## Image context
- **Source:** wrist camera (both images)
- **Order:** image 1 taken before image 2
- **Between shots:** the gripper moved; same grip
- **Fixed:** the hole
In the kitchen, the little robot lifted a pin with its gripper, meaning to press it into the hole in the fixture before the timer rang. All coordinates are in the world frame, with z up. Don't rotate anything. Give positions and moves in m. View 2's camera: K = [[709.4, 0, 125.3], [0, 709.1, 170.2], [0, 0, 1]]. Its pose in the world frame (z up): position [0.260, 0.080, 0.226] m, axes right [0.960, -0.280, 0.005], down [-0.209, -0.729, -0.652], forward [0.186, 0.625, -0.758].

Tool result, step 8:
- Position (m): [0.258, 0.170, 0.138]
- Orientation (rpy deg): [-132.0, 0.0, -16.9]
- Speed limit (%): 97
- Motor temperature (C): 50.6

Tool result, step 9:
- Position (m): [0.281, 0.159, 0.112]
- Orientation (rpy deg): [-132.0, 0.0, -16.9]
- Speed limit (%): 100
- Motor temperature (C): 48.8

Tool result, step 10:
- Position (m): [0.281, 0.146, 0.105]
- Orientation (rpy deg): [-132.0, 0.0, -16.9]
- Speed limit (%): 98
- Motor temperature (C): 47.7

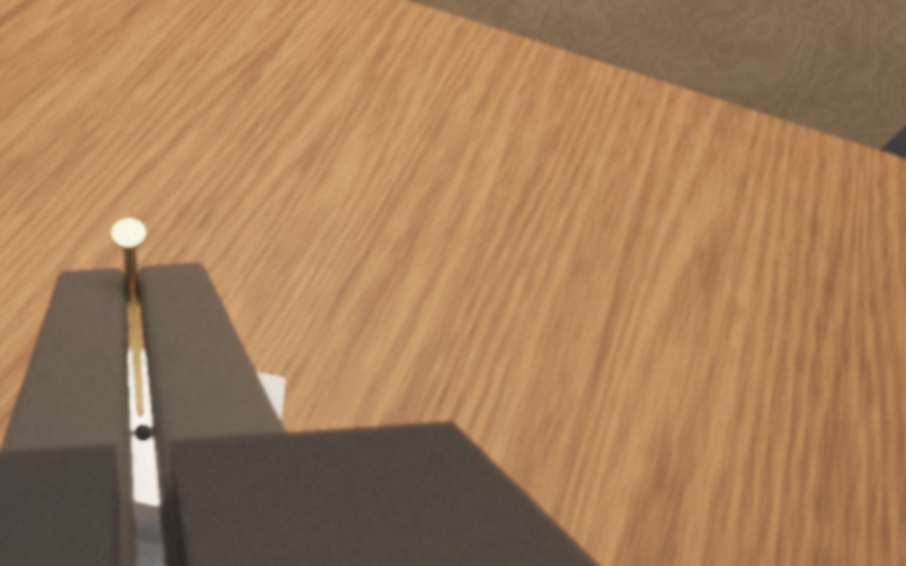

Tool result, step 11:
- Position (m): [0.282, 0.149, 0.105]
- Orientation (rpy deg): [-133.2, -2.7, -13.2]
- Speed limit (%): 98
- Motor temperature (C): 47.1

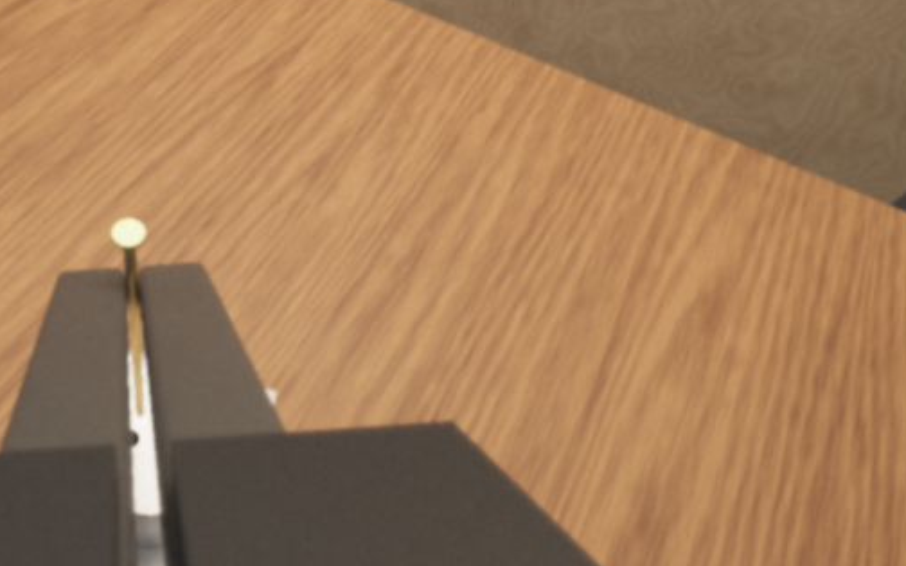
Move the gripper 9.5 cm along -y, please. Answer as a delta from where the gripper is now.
[0.000, -0.095, 0.000]
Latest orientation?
[-133.2, -2.7, -13.2]
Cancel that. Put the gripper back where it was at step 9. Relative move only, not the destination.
[-0.001, 0.010, 0.007]
